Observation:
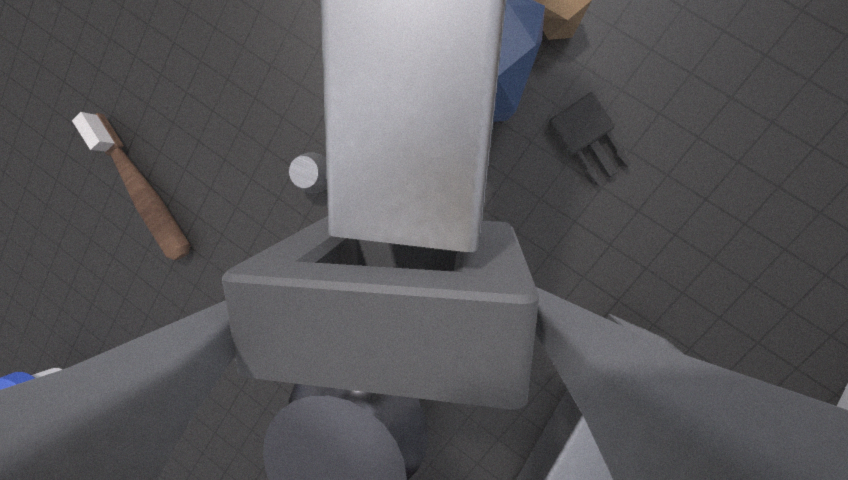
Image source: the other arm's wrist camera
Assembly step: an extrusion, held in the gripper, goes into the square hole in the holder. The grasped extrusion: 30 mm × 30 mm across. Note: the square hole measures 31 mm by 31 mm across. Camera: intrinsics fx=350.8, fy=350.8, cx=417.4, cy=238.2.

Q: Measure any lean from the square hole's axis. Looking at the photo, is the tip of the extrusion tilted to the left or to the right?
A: To the left.
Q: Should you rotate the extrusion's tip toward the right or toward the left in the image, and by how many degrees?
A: Toward the right, 2.5°
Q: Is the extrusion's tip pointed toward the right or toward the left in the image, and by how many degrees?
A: Toward the left, 2.5°
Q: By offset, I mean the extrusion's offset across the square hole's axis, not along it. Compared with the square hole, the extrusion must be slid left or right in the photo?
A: Left
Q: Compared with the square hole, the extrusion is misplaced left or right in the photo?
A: Right
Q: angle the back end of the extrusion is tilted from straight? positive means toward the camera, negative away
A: +2.0°
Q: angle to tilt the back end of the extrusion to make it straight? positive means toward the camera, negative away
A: -2.0°
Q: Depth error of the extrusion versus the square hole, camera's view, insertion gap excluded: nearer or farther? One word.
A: nearer
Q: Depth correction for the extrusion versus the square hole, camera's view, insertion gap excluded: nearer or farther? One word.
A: farther
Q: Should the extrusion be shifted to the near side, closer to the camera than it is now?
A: No
